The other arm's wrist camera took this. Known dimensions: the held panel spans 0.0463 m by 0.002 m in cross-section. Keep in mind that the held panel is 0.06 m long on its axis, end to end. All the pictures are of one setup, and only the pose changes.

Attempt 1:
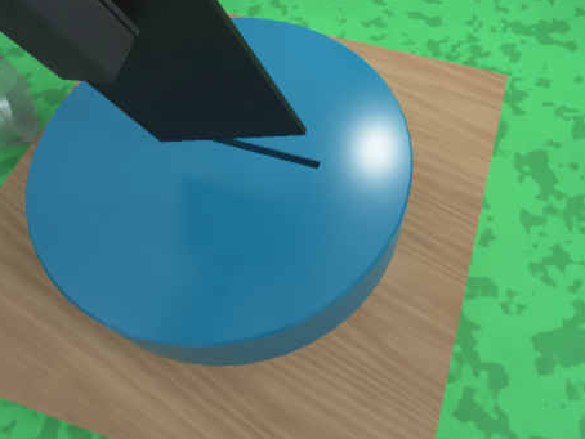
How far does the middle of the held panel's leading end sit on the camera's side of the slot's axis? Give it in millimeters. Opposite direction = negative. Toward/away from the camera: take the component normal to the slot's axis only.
+7.0
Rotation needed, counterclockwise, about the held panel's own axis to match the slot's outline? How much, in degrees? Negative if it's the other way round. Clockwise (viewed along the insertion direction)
-9
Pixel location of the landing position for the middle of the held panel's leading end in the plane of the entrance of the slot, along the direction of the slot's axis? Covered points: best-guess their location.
[241, 168]

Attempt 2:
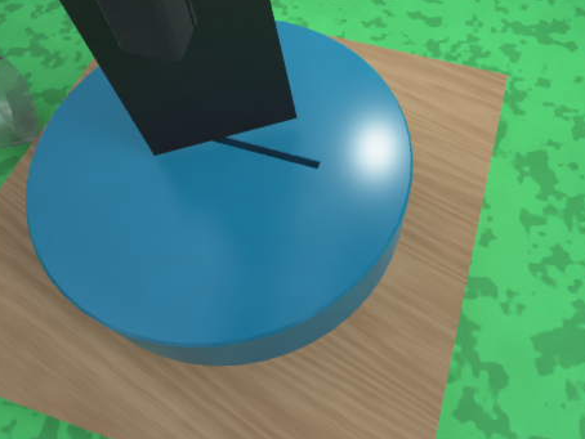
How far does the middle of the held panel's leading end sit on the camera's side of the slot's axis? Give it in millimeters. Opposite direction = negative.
-4.9
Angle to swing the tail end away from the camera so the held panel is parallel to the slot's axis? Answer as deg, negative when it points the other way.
-8
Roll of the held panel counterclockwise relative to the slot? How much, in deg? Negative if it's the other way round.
+33
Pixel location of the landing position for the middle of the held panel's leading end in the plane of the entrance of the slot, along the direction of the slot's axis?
[228, 140]

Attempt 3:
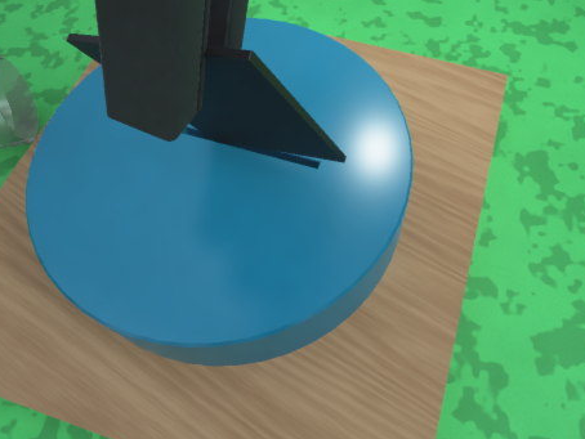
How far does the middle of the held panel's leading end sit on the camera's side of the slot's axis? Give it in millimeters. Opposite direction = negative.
+6.5
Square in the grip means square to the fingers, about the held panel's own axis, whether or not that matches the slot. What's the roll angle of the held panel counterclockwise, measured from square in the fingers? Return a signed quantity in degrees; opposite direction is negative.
-8
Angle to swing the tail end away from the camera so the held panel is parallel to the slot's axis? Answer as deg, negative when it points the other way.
+7
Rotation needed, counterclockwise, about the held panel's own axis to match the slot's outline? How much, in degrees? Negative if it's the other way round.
+1
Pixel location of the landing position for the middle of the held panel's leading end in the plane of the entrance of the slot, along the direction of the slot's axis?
[278, 157]

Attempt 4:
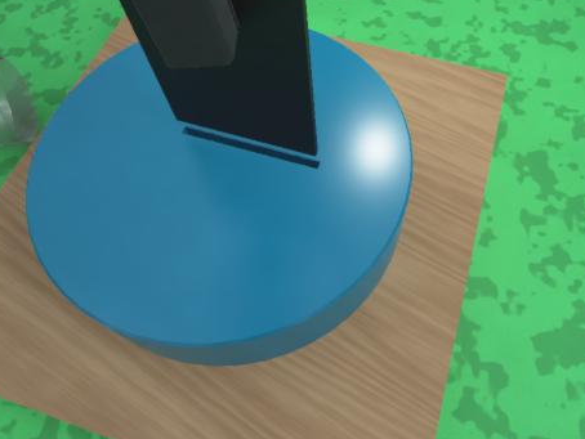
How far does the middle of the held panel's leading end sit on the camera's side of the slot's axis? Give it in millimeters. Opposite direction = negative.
+0.1
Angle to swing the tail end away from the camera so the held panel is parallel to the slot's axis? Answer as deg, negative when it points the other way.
0
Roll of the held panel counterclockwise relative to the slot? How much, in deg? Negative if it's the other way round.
0
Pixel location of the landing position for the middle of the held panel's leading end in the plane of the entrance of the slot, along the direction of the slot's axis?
[249, 146]

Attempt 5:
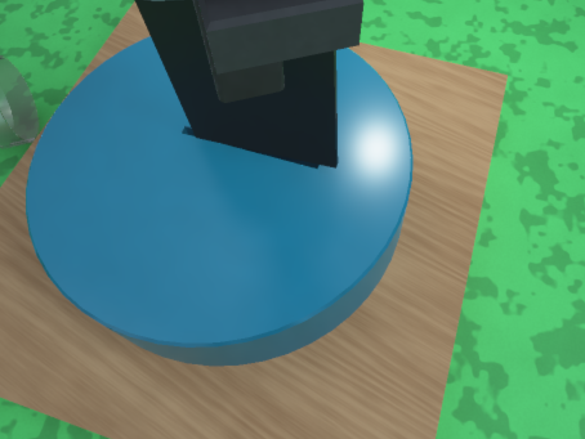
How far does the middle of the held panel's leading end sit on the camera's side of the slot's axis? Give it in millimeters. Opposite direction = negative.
+4.3
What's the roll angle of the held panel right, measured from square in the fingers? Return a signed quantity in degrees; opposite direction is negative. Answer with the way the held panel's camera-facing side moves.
-32
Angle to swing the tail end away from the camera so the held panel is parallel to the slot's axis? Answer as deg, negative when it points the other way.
0
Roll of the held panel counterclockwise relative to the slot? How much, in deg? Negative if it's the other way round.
+3
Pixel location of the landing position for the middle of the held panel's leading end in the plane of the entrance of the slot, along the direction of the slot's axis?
[266, 154]

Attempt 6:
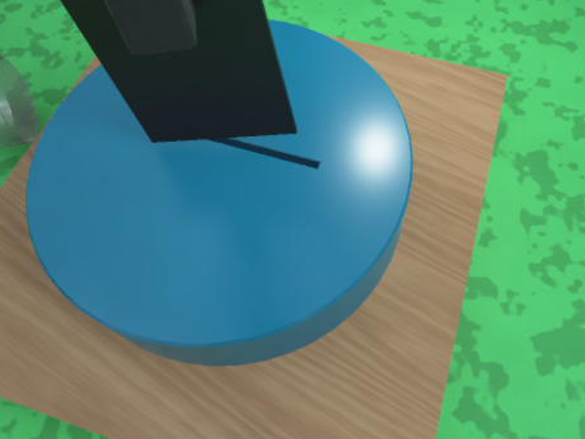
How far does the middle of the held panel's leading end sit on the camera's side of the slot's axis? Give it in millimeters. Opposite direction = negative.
-3.2
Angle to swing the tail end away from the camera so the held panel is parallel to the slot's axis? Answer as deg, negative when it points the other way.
-7
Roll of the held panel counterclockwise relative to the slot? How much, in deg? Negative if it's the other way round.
+17
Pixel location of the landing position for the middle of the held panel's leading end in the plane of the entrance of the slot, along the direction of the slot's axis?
[227, 144]

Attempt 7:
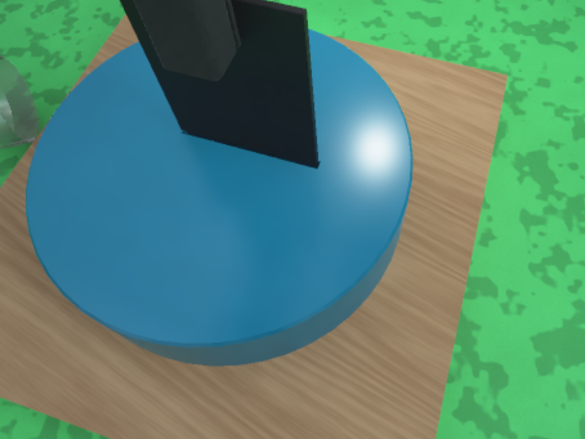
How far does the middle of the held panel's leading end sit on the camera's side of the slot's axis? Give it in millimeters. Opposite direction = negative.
0.0
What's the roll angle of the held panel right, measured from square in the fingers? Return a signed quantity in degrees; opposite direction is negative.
0
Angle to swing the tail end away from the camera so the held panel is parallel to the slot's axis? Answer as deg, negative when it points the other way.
0
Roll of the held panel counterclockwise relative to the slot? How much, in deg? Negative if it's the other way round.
0
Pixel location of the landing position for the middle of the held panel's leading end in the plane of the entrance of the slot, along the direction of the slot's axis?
[249, 146]
